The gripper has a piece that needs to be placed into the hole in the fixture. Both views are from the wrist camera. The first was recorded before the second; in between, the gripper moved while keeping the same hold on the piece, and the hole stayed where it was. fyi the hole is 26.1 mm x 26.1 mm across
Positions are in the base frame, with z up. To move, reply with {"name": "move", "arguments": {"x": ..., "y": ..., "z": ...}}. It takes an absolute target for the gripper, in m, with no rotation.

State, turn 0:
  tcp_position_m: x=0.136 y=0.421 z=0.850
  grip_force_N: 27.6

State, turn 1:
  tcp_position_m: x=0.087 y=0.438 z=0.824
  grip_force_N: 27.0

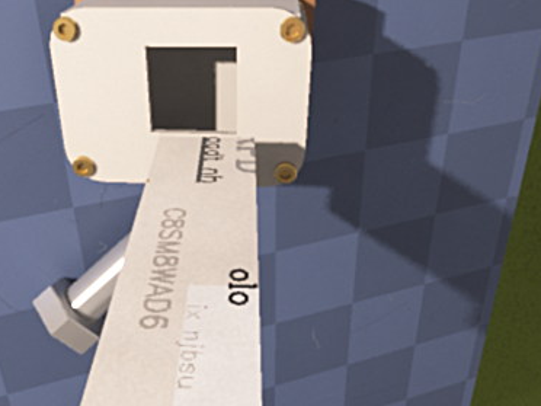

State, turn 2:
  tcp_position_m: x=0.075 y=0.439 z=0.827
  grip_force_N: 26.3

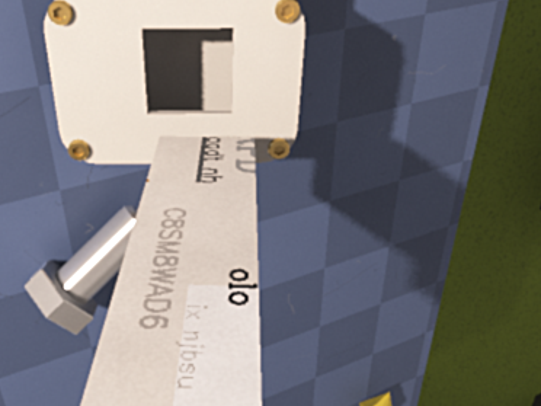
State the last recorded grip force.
26.3 N
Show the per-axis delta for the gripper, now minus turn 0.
x=-0.061 y=0.018 z=-0.023
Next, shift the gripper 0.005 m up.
{"name": "move", "arguments": {"x": 0.075, "y": 0.439, "z": 0.832}}
